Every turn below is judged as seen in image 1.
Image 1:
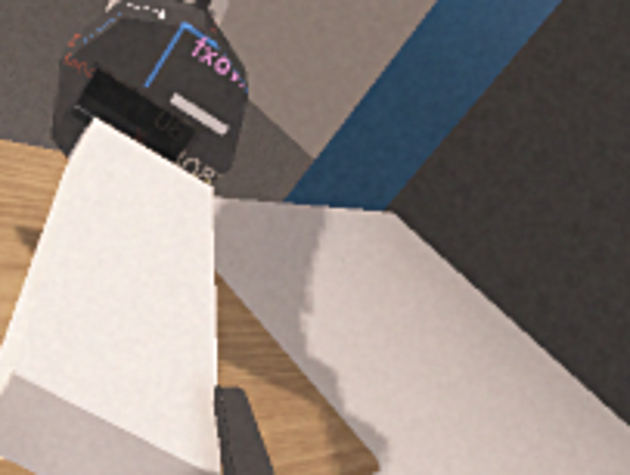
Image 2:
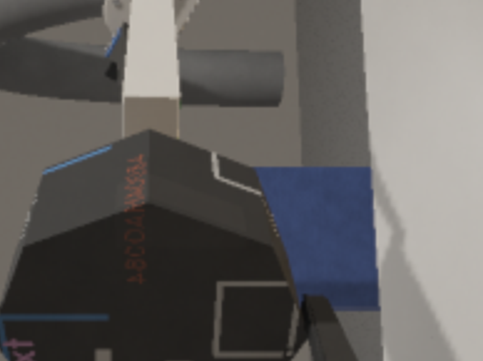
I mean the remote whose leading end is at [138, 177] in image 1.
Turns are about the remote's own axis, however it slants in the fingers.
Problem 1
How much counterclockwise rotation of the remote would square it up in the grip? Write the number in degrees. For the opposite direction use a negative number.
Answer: 30
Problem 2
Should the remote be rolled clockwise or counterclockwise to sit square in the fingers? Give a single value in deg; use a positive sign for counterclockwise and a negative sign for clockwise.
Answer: 30
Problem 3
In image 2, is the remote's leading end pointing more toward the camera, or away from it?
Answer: toward
